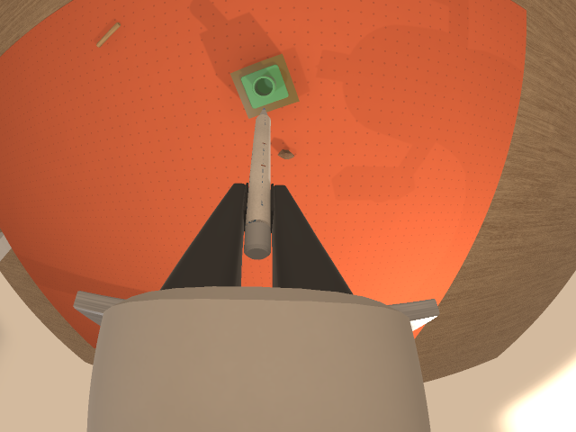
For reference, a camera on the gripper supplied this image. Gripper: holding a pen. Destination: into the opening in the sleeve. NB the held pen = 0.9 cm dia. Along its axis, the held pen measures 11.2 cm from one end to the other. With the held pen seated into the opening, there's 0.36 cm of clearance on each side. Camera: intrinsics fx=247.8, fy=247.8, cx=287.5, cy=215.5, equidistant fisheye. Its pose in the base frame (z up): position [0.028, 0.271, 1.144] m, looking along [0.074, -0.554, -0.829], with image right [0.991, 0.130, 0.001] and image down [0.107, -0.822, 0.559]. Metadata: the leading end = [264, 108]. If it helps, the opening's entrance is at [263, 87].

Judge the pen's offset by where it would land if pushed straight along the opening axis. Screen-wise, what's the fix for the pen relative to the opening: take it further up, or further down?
Take it further up on the screen.
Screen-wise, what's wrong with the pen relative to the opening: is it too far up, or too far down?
It's too far down on the screen.
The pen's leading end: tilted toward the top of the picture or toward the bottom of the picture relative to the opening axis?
Up
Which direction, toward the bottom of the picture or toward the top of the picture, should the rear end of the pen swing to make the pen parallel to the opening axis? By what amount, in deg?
Up, 15°
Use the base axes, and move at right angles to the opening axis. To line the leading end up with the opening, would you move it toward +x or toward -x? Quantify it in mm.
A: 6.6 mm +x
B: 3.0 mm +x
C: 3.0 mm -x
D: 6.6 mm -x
D
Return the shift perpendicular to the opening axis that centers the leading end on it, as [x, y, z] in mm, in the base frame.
[-6.6, 9.9, 0.0]
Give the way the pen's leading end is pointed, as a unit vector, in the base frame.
[-0.08, 0.25, -0.97]
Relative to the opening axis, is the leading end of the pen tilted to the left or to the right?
Left
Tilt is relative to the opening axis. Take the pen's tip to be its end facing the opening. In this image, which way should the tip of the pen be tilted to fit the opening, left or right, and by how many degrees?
Right, 3 degrees
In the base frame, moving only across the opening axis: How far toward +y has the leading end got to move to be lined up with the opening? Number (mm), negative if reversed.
9.9
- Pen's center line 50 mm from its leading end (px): [261, 148]
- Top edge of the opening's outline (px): [263, 78]
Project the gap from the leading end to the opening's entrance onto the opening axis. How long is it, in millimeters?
Can't tell exactly when looking along the axis: probably 45 to 68 mm. A side view would help.
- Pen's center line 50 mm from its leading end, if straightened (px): [254, 124]
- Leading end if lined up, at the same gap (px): [255, 93]
